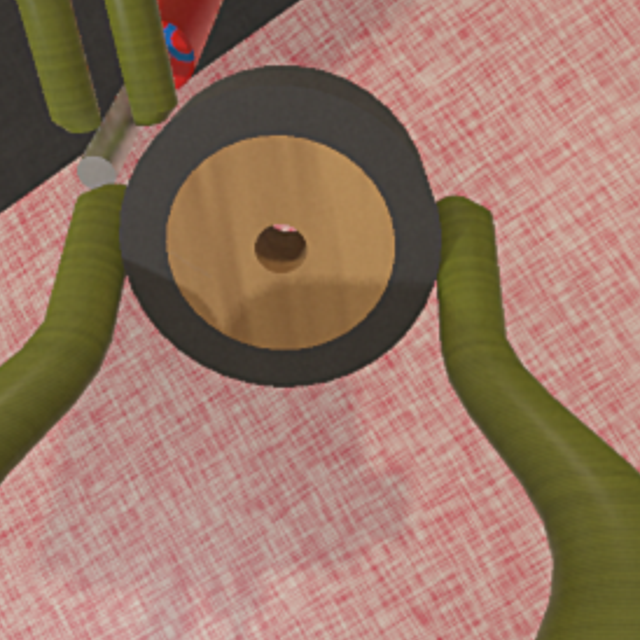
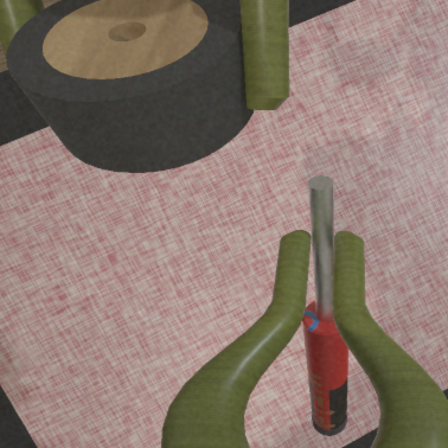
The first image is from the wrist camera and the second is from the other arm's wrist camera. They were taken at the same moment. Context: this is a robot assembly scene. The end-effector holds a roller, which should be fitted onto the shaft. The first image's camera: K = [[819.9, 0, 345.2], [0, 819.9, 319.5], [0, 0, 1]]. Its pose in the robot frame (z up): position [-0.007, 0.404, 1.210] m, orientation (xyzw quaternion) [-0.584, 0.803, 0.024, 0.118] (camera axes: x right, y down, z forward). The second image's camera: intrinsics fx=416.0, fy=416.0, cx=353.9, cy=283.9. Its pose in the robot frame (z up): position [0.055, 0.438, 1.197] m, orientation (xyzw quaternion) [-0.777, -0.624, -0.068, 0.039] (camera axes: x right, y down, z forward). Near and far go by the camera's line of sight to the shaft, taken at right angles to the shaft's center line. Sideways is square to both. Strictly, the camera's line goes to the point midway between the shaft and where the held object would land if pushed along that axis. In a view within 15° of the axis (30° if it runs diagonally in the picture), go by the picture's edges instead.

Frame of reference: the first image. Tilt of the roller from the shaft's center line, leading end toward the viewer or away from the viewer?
away

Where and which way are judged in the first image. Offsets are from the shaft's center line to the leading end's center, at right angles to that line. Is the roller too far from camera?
No

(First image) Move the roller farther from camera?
Yes

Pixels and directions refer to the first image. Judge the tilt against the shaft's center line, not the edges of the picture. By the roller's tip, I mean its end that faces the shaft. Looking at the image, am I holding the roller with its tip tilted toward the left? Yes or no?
No

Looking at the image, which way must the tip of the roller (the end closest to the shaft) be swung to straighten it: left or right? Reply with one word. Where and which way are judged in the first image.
left
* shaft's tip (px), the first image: (96, 173)
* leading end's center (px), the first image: (288, 209)
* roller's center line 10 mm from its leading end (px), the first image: (282, 239)
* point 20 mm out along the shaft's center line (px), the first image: (52, 258)
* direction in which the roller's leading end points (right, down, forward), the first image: [0.00, -0.44, 0.90]
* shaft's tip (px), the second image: (320, 182)
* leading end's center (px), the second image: (162, 108)
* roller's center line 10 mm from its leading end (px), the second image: (135, 50)
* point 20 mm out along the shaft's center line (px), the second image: (316, 77)
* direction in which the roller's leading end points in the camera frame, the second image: [0.01, 0.52, 0.85]
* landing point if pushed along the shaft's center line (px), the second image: (185, 180)
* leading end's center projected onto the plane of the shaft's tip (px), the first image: (295, 152)
